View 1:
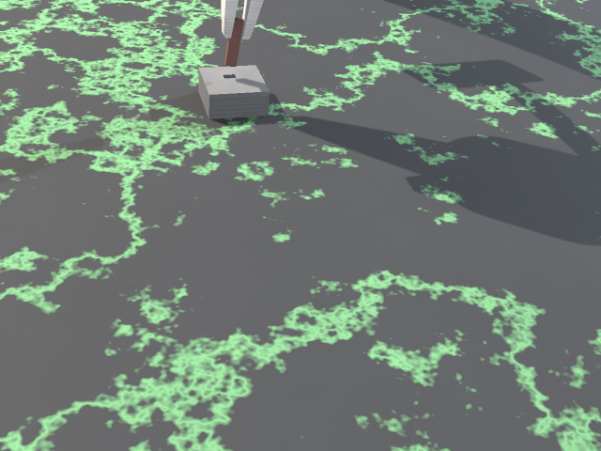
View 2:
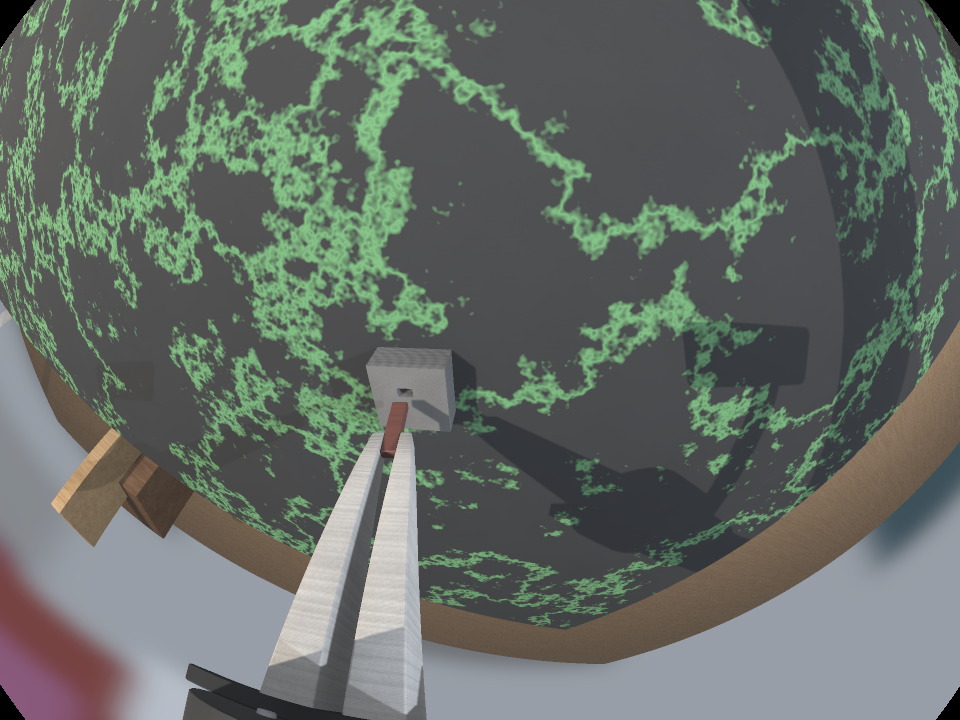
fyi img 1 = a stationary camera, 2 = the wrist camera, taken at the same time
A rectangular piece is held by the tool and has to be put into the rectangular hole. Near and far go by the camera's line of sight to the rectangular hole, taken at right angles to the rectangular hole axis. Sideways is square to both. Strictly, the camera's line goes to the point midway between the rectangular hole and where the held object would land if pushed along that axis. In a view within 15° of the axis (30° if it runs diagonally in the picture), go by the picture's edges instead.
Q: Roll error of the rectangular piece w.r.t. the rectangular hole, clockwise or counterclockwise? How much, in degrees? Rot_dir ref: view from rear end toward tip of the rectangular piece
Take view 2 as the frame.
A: 0°
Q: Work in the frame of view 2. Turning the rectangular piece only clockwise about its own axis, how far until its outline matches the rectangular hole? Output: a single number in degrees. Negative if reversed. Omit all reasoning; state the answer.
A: 0
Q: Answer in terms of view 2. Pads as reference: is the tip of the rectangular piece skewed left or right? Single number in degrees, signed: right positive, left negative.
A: 0
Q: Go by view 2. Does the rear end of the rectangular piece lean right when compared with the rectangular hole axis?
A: yes
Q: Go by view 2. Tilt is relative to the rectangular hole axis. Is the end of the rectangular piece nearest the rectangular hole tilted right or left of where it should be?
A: left
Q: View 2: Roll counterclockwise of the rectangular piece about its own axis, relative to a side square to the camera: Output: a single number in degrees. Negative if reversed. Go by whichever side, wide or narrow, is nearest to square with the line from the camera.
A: 19
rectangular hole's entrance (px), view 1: (229, 76)
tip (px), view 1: (230, 65)
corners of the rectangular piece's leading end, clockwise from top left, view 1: (224, 63), (234, 64), (235, 66), (226, 66)
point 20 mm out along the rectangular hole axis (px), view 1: (230, 46)
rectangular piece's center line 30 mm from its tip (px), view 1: (237, 19)
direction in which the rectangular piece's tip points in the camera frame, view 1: [-0.20, 0.81, 0.54]
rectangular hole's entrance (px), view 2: (405, 392)
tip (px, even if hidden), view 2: (400, 404)
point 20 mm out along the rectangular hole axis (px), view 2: (392, 421)
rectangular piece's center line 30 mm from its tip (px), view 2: (389, 454)
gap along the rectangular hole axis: 7.8 mm
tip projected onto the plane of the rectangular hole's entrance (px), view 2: (405, 394)
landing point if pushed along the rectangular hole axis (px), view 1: (229, 76)
